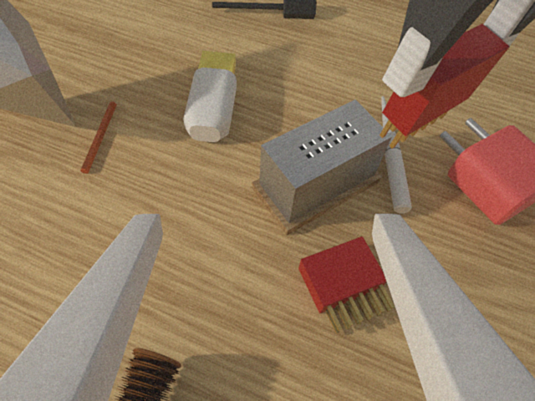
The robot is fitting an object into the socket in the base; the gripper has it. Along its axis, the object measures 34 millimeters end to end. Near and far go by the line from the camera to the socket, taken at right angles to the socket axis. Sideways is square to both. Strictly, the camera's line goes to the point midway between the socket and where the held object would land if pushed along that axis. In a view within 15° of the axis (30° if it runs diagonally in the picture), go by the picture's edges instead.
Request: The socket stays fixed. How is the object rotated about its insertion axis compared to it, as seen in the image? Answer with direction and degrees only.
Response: counterclockwise 3 degrees
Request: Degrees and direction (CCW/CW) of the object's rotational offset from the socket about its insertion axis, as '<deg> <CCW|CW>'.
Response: 3 CCW
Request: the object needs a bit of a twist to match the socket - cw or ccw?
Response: cw
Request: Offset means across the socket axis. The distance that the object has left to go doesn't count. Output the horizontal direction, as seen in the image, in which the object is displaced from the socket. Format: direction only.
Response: right
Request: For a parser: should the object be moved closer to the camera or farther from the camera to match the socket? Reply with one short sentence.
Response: It should be moved farther from the camera.
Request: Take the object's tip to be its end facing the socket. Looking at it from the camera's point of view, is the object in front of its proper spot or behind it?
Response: front
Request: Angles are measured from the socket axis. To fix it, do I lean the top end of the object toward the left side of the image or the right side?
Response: Left side
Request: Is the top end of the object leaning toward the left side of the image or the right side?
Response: Right side
